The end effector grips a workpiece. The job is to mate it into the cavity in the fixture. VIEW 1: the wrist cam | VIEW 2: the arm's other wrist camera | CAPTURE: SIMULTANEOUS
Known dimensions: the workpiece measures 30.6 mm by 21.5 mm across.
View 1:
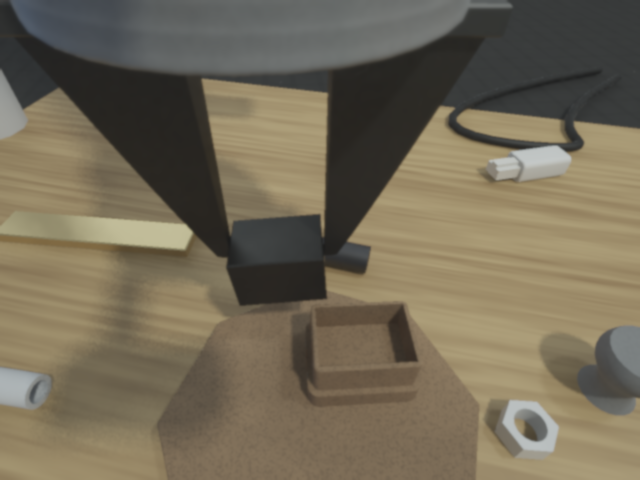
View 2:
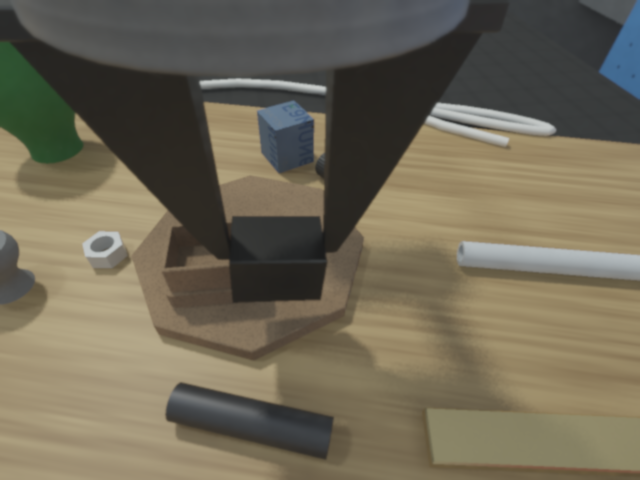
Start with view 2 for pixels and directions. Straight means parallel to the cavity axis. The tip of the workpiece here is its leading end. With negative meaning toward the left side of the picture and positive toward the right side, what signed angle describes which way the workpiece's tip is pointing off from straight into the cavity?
-5°
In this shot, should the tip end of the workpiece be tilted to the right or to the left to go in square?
It should be tilted to the right.
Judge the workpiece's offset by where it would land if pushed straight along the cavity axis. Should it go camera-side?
No.
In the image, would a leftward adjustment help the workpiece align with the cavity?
Yes
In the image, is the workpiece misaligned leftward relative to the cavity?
No
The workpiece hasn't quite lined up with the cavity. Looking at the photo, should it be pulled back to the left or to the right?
It should be pulled back to the left.
